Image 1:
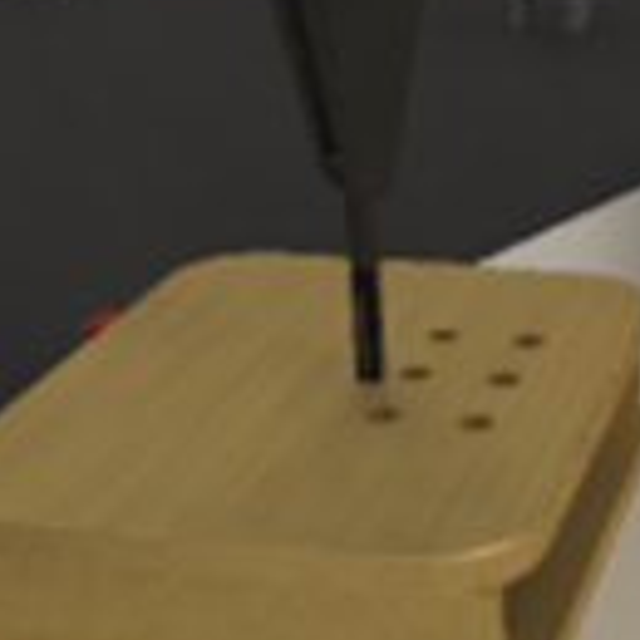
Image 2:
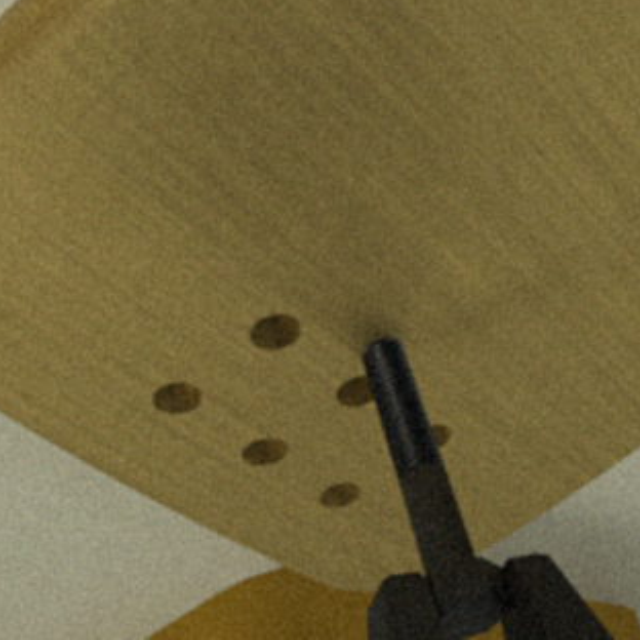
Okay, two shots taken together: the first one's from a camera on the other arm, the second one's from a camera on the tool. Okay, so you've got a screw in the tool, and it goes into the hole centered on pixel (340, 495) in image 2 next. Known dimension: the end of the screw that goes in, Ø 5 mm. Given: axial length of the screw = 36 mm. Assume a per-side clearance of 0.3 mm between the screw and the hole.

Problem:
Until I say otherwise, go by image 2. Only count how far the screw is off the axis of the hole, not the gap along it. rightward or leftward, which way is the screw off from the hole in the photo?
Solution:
rightward
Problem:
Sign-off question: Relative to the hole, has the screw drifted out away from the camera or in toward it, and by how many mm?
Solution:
In toward the camera, 26.2 mm
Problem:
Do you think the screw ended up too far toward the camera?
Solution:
Yes
